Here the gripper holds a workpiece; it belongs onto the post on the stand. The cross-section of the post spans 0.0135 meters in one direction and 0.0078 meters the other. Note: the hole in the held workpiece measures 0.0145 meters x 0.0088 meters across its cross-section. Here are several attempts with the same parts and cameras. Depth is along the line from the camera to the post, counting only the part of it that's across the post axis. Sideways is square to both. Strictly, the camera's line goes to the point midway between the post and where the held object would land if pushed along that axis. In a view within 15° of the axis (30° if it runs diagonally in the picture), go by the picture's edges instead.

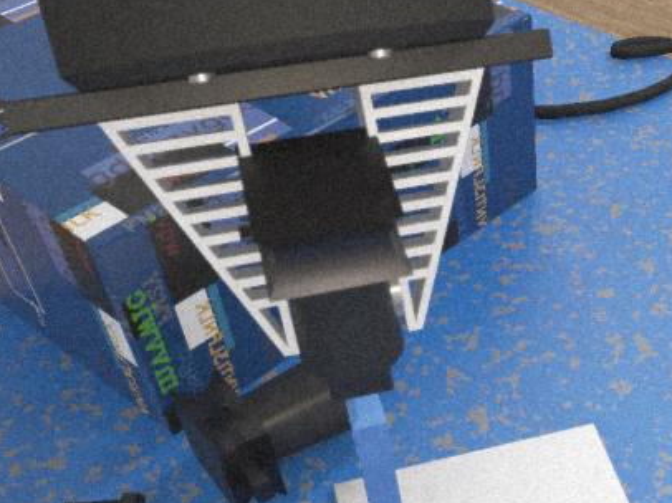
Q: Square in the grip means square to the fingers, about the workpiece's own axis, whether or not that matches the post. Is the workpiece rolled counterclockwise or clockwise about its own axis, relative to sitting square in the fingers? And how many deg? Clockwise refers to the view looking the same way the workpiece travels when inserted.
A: 0 deg
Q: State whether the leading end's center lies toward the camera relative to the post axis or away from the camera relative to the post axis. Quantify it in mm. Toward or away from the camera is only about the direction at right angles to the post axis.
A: 0.0 mm
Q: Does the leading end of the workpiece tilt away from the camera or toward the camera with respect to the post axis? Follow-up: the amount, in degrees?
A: 0 deg
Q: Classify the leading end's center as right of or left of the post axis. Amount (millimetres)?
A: 0.0 mm
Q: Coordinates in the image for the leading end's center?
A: (356, 367)
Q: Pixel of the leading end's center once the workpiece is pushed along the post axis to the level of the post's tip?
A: (363, 400)

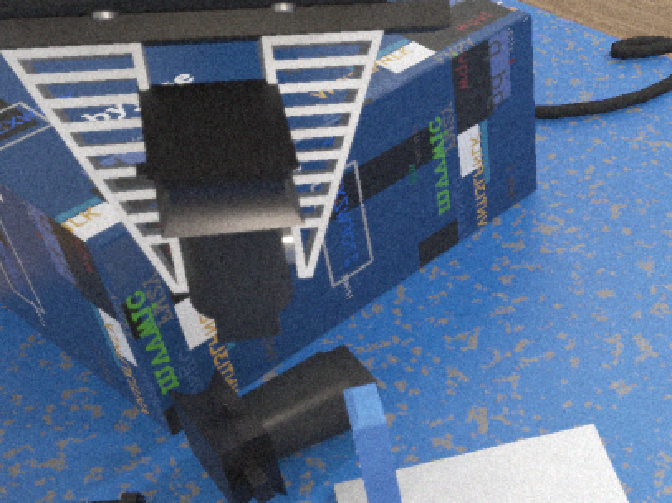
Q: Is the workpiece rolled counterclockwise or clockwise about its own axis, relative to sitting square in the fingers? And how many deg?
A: 0 deg
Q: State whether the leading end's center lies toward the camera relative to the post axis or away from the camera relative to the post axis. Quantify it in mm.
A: away, 24.4 mm
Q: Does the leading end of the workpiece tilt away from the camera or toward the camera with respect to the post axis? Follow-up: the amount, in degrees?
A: away, 3 deg
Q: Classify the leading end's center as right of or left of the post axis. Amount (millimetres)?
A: left, 20.6 mm
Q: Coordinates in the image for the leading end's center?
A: (245, 311)
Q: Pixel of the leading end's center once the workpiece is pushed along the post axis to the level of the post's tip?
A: (256, 350)
